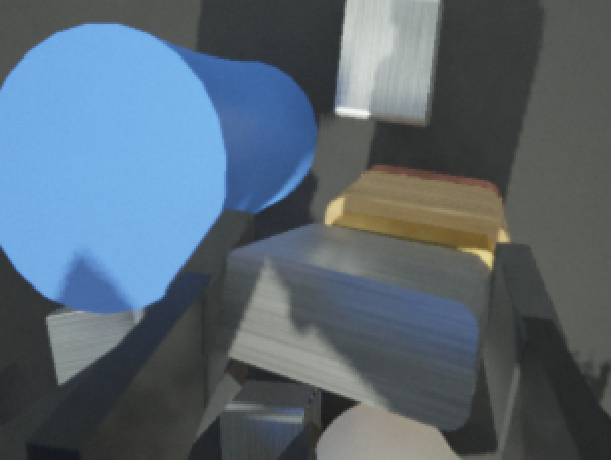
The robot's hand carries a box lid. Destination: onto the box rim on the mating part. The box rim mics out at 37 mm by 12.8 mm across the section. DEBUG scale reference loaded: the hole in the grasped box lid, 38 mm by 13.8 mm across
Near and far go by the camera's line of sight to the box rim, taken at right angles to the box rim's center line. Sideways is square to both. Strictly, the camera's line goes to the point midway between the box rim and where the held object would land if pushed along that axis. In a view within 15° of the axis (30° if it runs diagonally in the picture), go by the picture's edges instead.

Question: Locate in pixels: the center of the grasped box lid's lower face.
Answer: (388, 279)

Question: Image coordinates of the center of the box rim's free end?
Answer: (404, 266)

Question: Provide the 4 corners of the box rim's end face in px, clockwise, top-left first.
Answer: (326, 222), (495, 252), (489, 314), (320, 279)

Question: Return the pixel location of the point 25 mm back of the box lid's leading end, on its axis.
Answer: (342, 321)

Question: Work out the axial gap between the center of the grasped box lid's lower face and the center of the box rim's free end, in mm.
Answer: 6.9 mm

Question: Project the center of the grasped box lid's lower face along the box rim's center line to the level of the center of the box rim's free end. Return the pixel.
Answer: (394, 265)

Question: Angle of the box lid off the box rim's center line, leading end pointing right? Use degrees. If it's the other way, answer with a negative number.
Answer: 8

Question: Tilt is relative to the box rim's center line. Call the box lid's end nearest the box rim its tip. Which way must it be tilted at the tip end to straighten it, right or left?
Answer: left

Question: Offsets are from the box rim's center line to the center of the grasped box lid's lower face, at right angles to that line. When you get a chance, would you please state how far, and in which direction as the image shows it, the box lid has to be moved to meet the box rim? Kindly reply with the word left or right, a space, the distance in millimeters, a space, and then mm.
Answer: right 2.0 mm

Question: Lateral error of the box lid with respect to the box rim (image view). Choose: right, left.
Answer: Left

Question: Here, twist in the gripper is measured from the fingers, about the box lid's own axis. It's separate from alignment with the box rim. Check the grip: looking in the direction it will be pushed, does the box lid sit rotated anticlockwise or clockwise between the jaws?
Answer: It sits rotated clockwise between the jaws.

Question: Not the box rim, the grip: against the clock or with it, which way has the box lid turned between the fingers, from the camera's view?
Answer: with

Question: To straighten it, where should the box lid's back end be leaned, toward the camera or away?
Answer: It should be leaned away from the camera.

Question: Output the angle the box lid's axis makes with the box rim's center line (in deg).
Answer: 10 degrees
